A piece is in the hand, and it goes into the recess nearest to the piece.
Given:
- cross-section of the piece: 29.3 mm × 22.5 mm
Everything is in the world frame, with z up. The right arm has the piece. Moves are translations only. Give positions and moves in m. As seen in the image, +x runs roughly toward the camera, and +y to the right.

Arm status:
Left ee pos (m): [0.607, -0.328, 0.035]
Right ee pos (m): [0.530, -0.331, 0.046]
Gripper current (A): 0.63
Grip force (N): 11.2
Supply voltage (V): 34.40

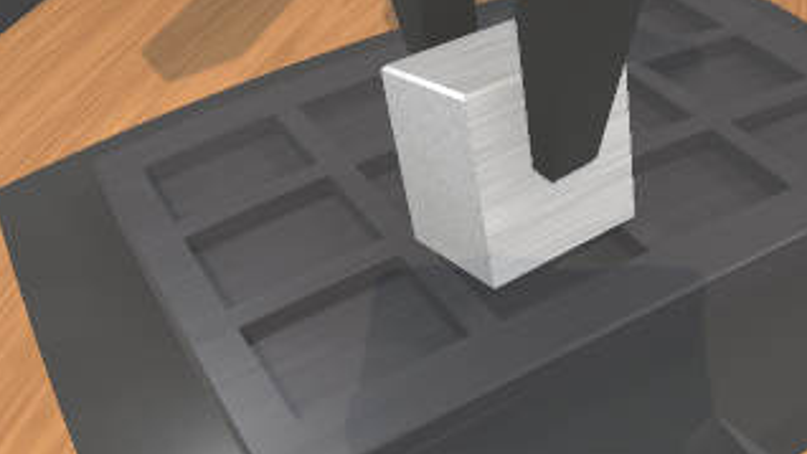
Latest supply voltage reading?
34.40 V

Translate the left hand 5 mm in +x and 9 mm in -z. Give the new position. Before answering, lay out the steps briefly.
Now at [0.607, -0.328, 0.035]
Move by [0.005, 0.000, -0.009]
x: 0.607 + 0.005 = 0.612
y: -0.328 + 0.000 = -0.328
z: 0.035 - 0.009 = 0.026
Answer: [0.612, -0.328, 0.026]
